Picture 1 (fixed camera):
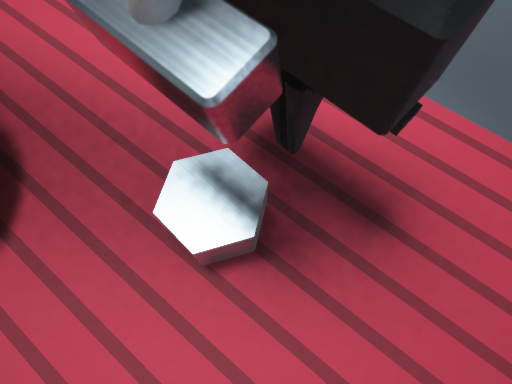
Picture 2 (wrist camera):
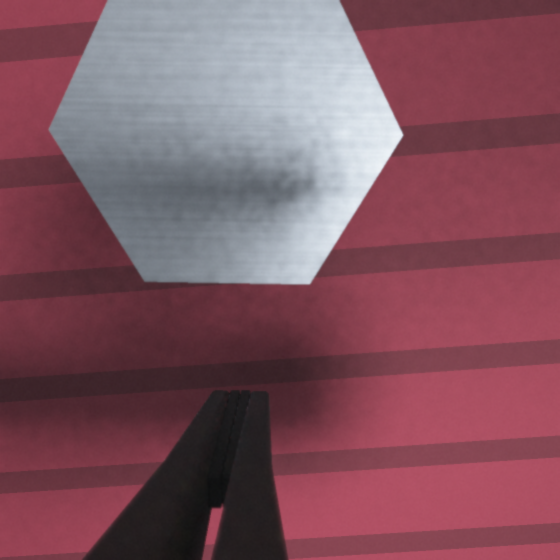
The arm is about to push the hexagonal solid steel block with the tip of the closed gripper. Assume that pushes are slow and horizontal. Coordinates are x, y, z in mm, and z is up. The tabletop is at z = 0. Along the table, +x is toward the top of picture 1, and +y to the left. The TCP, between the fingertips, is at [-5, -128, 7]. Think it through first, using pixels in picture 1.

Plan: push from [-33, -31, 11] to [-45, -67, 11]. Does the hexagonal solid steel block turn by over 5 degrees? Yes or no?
Center of mass: [215, 207]
Path: [127, 184] to [186, 202]
Looking along the push, its line passes 1 mm right of the center of mass.
That leaves almost no lever to turn it.
Answer: No
